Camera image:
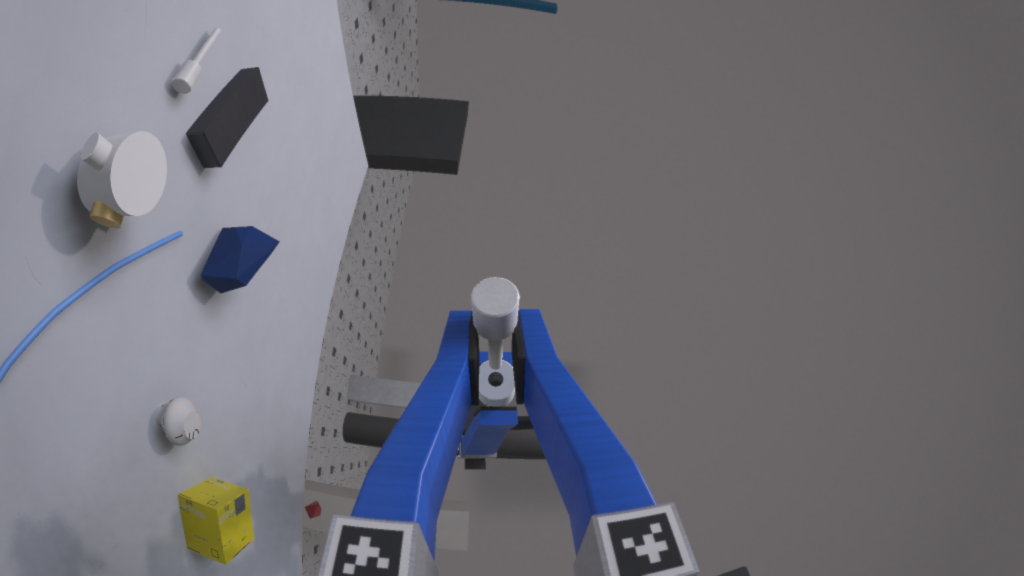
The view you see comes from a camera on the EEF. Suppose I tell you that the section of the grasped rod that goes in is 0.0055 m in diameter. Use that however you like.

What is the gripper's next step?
Swing the grasped rod's back end 9.4 degrees toward the bottom of the picture, pivoting on its tip. Then push it straight in.

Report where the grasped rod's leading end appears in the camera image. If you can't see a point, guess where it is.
(495, 363)

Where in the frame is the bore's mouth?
(495, 379)

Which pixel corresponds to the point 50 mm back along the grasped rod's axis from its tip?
(495, 296)

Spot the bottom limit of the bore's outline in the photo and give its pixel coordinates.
(495, 386)

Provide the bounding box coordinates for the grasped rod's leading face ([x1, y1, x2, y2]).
[489, 357, 502, 369]

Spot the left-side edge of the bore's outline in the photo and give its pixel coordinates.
(488, 379)

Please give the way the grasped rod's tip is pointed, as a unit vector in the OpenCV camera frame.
[-0.03, 0.58, 0.81]

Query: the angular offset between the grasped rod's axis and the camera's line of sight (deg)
24.1 degrees

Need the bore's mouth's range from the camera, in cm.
18.7 cm

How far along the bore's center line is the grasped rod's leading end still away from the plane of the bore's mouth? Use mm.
Unclear from nearly end-on: probably 11 to 31 mm. A look from the side would help.

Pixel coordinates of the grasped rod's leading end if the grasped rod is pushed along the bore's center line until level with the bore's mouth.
(495, 377)

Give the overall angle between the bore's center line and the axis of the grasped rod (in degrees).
9.4 degrees
